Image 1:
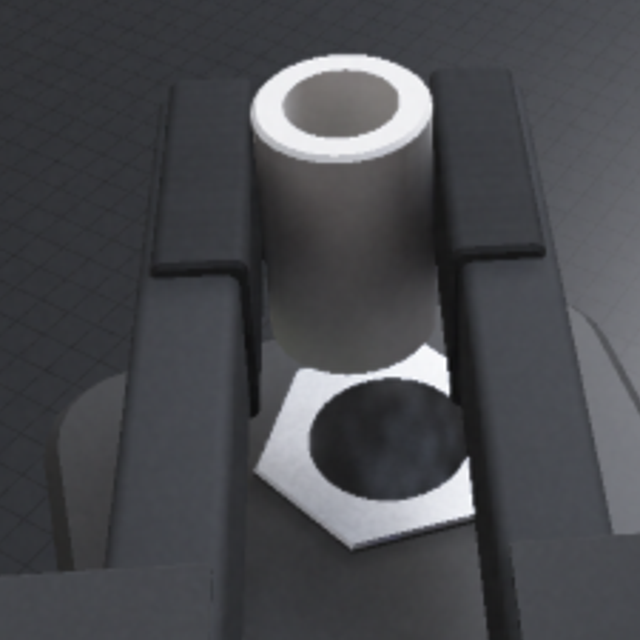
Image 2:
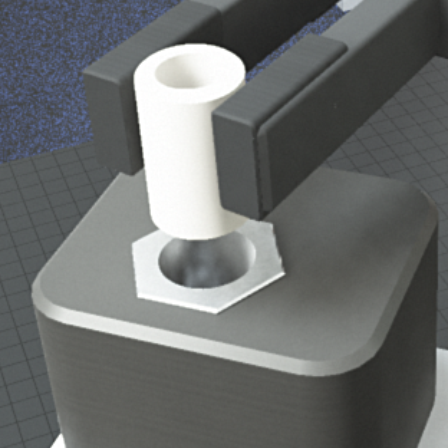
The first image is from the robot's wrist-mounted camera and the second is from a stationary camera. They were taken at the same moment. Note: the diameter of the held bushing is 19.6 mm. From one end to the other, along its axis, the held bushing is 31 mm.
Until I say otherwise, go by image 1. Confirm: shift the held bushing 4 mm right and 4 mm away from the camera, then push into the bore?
No. That move goes the wrong way. Move the held bushing 4 mm right and 4 mm toward the camera. Then push it straight in.
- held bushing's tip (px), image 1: [354, 314]
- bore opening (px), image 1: [390, 436]
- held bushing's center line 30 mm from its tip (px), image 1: [341, 108]
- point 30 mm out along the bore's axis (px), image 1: [385, 247]
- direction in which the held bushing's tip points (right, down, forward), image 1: [0.01, 0.84, 0.54]
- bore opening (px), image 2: [206, 257]
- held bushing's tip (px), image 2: [202, 207]
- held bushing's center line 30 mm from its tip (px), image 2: [189, 74]
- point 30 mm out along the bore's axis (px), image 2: [192, 134]
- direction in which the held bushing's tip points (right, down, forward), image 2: [0.02, 0.82, 0.58]
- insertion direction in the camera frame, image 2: [0.04, 0.82, 0.57]
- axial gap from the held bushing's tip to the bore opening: 17 mm
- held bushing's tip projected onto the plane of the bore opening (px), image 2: [210, 273]
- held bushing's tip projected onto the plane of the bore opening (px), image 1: [358, 414]
